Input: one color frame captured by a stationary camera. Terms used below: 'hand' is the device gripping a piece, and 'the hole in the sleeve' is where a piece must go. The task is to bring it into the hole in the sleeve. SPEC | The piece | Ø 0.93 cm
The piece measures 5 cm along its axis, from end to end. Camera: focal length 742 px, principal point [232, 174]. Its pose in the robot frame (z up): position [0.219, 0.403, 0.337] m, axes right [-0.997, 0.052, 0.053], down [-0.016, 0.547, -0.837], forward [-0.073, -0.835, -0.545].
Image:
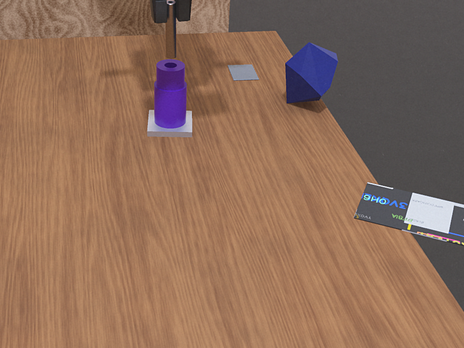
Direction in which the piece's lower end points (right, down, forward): [-0.04, 0.82, 0.57]
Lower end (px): [171, 56]
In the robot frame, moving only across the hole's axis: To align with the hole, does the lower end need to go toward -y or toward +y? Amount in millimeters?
3.5 mm +y
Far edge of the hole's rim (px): [170, 62]
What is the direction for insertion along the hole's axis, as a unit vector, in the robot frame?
[0.00, 0.00, -1.00]
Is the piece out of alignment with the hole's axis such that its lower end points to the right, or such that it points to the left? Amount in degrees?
1° right
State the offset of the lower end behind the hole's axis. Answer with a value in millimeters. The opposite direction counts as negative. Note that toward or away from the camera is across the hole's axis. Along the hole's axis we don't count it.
+3.5
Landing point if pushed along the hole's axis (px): [171, 63]
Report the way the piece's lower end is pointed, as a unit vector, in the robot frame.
[-0.02, -0.03, -1.00]
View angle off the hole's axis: 65°
